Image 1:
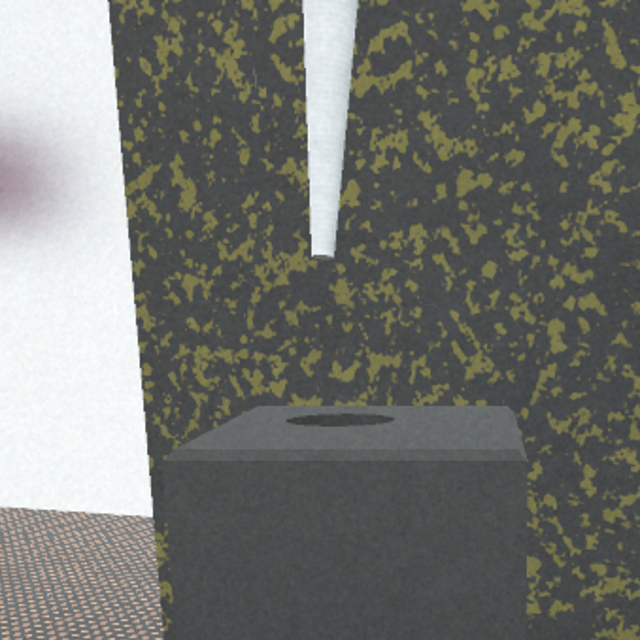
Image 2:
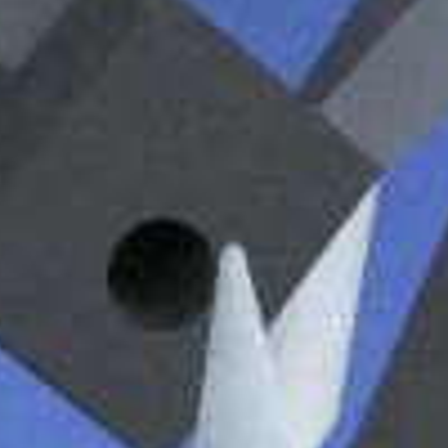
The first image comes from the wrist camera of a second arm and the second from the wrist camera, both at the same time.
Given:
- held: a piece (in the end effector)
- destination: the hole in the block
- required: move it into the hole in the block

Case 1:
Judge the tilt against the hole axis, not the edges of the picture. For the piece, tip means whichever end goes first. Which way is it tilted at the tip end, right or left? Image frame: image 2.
right

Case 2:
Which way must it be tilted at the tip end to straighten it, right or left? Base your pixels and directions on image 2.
left

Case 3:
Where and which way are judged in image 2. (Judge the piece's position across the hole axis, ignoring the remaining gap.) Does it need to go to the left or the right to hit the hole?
left

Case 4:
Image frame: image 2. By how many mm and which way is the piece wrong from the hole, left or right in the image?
3.4 mm right

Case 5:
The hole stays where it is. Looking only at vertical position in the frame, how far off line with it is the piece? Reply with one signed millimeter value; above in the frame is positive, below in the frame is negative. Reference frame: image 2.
+3.9 mm

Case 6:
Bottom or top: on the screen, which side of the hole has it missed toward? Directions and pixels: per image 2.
top

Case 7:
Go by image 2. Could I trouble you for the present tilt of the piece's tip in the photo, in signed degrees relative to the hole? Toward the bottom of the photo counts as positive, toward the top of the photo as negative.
-6°

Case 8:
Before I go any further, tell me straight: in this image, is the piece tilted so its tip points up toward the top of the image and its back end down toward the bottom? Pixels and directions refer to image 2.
Yes

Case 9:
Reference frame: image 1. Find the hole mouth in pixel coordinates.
x=340, y=419

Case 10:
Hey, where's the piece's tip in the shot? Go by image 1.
x=322, y=257

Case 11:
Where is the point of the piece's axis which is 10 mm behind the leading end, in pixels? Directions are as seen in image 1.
x=327, y=110

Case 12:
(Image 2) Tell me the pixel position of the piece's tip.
x=232, y=255

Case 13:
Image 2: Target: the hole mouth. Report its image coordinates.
x=162, y=275

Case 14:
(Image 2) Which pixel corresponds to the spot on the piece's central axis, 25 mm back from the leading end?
x=241, y=395

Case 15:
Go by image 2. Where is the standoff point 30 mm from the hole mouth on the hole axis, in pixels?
x=225, y=385

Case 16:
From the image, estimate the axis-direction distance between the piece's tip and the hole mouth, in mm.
12.0 mm

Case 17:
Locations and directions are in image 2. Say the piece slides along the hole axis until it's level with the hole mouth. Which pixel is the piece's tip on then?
x=206, y=220

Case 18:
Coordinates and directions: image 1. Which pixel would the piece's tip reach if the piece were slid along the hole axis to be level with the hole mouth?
x=328, y=428

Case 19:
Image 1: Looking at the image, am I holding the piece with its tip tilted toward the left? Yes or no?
Yes

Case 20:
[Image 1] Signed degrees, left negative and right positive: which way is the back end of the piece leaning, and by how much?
+4°
